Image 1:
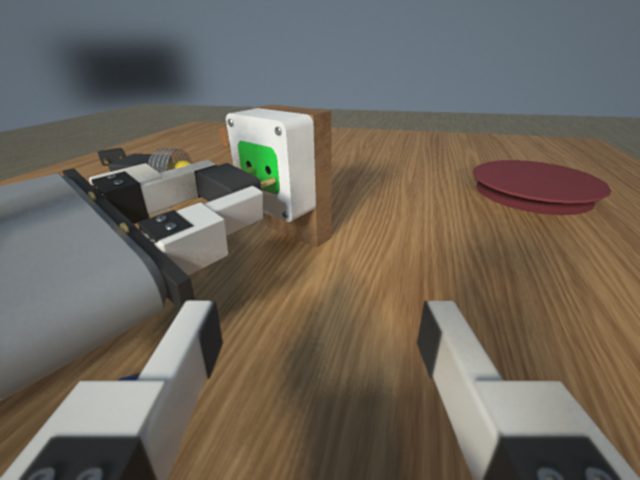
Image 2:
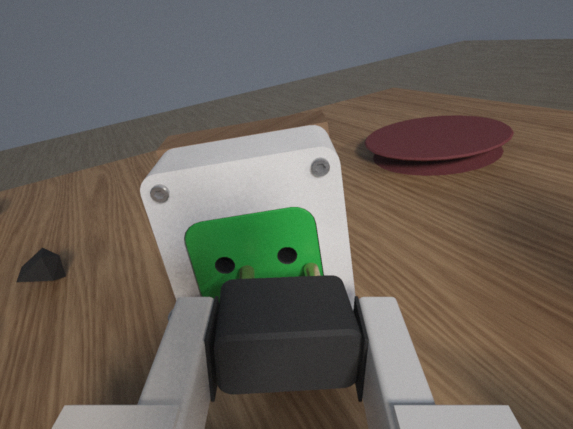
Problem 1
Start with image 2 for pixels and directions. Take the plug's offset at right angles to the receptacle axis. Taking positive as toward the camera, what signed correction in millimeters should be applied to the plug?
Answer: +2 mm
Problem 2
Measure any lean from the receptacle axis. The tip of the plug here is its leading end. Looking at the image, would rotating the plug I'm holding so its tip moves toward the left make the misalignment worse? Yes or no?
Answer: Yes
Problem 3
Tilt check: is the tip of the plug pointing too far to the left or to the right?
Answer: left
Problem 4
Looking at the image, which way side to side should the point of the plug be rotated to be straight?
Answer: Right
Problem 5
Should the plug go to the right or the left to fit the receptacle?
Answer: It should go to the left.
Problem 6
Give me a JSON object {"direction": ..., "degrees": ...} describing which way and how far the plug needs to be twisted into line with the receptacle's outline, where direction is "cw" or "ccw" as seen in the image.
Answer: {"direction": "ccw", "degrees": 9}
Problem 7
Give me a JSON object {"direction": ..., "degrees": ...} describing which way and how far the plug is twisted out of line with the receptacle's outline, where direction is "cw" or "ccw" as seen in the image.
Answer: {"direction": "cw", "degrees": 9}
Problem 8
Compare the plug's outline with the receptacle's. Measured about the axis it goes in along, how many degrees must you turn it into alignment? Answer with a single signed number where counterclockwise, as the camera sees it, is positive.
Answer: +9 degrees
